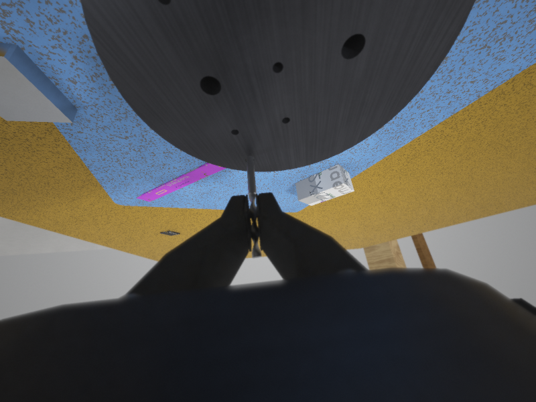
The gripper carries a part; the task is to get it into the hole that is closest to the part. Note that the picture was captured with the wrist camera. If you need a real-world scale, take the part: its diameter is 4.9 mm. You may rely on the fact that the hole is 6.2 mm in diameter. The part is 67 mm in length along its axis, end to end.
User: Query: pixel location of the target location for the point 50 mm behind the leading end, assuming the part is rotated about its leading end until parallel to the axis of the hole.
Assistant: [255, 230]

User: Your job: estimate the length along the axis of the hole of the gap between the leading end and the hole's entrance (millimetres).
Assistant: 2 mm

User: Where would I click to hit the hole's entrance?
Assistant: [249, 160]

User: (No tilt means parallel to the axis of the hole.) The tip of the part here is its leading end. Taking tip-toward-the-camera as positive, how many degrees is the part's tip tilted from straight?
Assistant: -9.7 degrees

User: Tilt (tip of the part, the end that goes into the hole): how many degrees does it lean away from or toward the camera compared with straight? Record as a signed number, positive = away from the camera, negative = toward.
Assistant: 9.7°

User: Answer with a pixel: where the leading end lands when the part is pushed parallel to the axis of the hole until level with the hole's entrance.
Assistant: [249, 155]

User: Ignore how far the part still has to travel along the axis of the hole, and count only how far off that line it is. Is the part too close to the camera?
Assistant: Yes.

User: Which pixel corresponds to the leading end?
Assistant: [249, 157]

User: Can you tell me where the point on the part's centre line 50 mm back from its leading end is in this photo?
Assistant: [254, 225]

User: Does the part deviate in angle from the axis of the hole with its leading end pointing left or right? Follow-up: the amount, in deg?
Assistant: Right, 0.3°

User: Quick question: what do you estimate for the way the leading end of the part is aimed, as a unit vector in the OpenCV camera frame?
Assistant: [-0.10, -0.85, 0.52]
